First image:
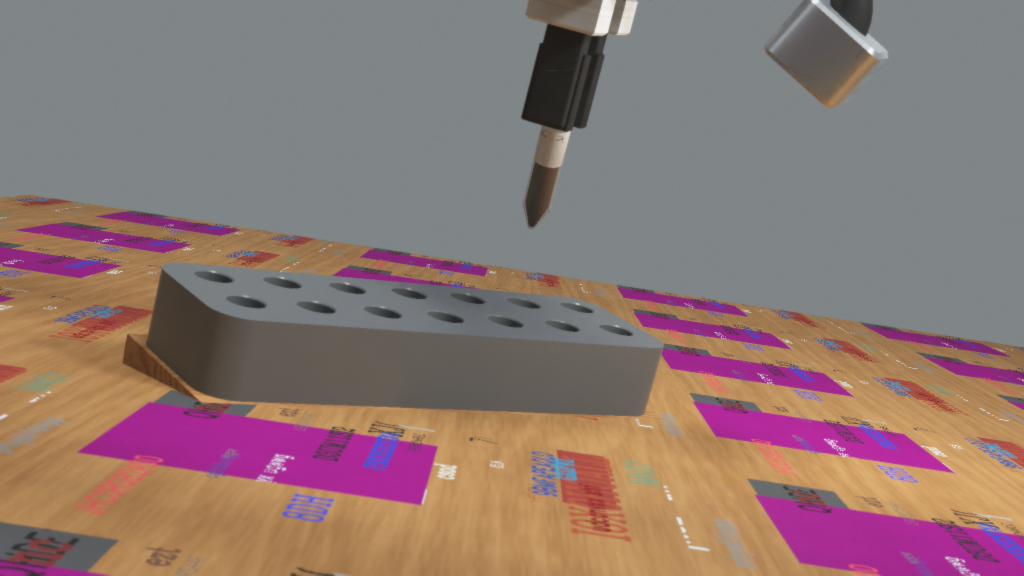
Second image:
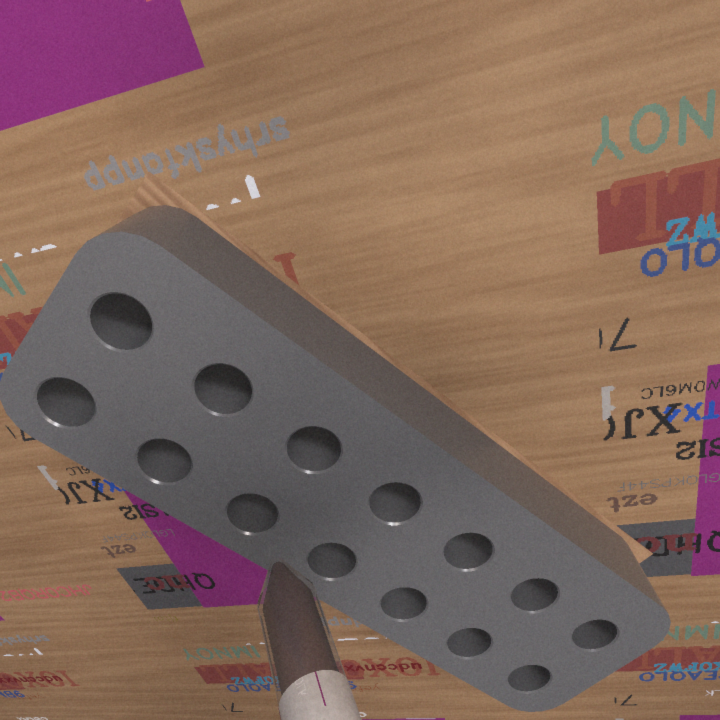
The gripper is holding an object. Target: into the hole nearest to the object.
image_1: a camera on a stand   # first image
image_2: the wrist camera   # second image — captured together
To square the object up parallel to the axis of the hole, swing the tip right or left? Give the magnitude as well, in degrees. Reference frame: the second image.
18° right

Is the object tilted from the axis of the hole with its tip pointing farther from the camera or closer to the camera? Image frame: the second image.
Farther

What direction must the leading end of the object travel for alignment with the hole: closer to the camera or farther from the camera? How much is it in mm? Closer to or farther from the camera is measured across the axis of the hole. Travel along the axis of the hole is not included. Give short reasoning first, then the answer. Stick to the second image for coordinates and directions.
The second image: tip at [276, 563], hole at [313, 450]
The first image: tip at [531, 227], hole at [504, 320]
Let g be the gap along the axis, d the offset away from the second image's camera, and s the offset to the right in the second image
s ≈ -4.1 mm
In the second image it looks 21.4 mm out along the axis: 0.59 g + 0.81 d + 0.02 s = 21.4
In the first image it looks 35.1 mm out along the axis: 0.97 g + 0.09 d - 0.22 s = 35.1
Solving: g = 35.2 mm, d = 0.9 mm
Final answer: 0.9 mm closer

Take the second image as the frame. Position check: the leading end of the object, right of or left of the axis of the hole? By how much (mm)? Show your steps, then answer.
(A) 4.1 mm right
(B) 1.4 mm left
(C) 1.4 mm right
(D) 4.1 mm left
Tip at [276, 563], hole at [313, 450]
Gap along the axis ≈ 35.1 mm
Pushed straight in, it lands at [296, 451]
Its miss has a component of 17.0 px left
Scale that way ≈ 4.13 px/mm
Offset = 17.0 / 4.13 = 4.1 mm
Final answer: D

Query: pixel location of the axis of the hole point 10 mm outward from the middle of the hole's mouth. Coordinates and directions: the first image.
[511, 295]

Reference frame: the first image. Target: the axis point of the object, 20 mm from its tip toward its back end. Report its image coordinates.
[543, 179]

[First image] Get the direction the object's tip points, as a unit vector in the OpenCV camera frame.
[-0.20, 0.83, 0.53]

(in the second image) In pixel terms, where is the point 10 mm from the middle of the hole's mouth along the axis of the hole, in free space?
[310, 476]

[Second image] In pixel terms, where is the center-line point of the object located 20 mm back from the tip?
[301, 651]

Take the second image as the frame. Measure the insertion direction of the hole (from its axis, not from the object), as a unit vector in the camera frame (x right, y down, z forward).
[0.00, -0.44, 0.90]

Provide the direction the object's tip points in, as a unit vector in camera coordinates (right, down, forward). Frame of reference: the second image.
[-0.32, -0.36, 0.88]

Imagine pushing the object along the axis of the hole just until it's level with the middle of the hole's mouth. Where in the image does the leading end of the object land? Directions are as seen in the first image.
[507, 318]

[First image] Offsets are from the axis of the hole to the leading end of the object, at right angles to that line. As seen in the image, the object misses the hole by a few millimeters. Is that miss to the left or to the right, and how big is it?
To the right, 0.7 mm

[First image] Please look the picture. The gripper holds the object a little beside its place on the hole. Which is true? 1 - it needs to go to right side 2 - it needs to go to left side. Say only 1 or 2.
2

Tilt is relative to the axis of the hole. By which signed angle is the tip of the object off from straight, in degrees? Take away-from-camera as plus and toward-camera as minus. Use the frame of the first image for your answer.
+19°

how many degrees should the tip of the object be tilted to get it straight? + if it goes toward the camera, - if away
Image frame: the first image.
+19°
